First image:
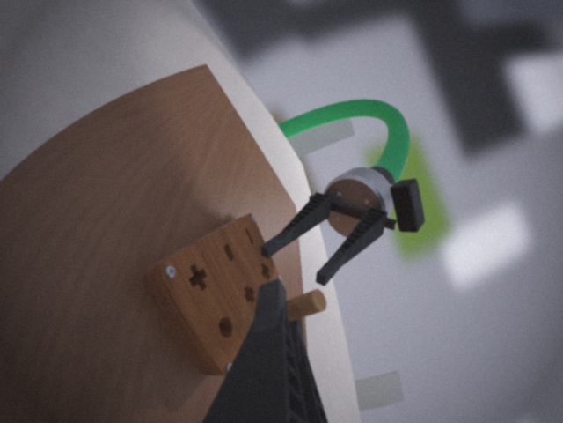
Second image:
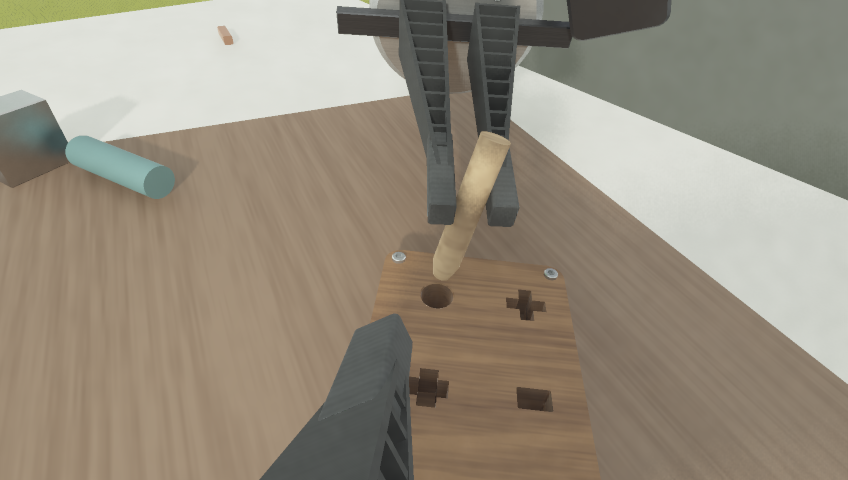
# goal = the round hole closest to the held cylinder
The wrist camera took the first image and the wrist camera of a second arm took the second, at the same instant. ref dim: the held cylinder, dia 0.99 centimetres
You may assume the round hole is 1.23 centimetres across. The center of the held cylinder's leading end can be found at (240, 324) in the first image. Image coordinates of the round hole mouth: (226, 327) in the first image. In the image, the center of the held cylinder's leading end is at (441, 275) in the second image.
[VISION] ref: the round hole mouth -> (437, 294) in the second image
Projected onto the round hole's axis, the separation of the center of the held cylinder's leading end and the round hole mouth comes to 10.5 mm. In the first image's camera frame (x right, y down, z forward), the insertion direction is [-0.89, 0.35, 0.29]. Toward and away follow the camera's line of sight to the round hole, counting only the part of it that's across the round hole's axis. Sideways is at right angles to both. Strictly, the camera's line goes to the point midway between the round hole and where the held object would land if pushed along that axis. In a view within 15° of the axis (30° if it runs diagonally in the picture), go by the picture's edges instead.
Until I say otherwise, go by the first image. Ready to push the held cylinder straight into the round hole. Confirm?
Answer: No. Tilt the held cylinder's back end 4° toward the bottom of the picture and 17° away from the viewer, pivoting on its tip. Then slide it straight in.
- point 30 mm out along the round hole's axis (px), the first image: (271, 320)
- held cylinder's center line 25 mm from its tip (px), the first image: (271, 316)
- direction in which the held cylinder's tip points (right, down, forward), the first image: [-0.72, 0.49, 0.50]
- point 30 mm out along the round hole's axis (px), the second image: (444, 235)
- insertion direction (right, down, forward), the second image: [-0.08, 0.74, 0.67]
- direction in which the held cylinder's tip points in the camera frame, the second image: [-0.31, 0.82, 0.48]
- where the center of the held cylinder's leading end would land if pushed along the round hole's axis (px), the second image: (438, 294)
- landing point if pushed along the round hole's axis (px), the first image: (225, 326)
